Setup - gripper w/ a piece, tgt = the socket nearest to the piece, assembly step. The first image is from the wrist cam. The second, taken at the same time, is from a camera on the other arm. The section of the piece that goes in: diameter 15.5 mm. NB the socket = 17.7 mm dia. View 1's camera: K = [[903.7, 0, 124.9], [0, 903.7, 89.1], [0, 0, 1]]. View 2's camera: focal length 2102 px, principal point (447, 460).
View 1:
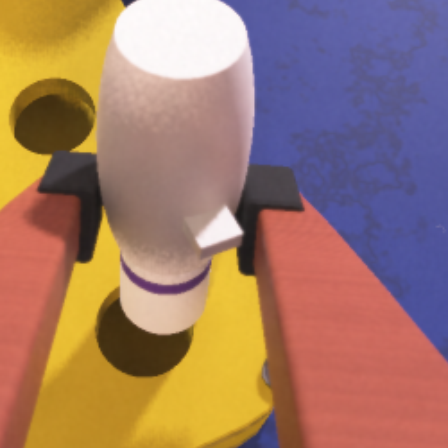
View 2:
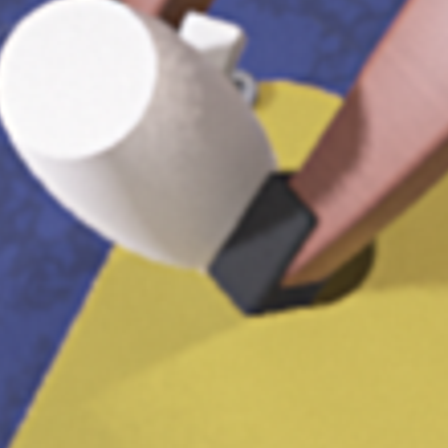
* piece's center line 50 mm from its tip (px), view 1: (175, 101)
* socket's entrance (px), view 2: (310, 247)
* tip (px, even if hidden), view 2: (265, 245)
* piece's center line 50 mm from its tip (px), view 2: (122, 117)
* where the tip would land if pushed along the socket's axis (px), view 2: (266, 252)
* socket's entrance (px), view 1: (144, 326)
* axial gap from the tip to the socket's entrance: 2.3 mm
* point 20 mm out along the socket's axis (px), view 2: (302, 176)
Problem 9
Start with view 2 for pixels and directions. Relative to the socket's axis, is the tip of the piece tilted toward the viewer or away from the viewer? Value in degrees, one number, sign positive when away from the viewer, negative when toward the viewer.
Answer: 8
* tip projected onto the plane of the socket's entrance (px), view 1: (163, 301)
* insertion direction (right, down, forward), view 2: [-0.01, 0.34, 0.94]
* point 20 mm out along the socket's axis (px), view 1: (141, 295)
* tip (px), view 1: (162, 297)
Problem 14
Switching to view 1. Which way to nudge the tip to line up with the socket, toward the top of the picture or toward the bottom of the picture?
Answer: down
